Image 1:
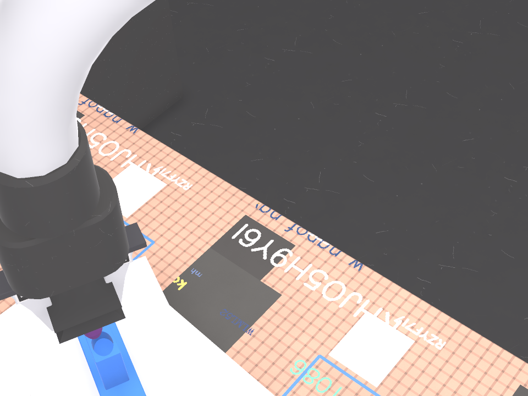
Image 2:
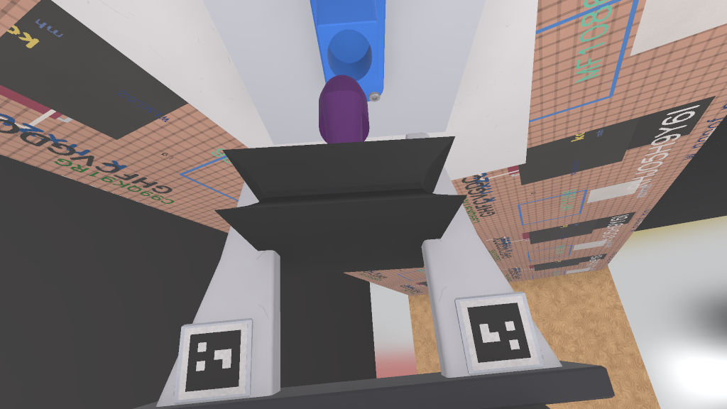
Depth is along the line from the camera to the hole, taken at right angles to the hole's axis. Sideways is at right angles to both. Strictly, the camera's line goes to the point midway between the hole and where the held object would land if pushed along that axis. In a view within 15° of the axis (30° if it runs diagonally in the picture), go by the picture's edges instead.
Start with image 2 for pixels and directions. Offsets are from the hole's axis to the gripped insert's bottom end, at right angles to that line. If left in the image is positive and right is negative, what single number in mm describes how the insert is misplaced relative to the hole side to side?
+3.2 mm
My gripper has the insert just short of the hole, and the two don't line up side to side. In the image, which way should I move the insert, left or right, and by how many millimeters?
Right, 3.2 mm
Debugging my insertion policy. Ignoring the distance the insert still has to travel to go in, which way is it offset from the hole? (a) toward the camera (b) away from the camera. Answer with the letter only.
a
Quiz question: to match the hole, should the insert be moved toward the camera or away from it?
Away from it
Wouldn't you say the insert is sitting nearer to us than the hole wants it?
Yes
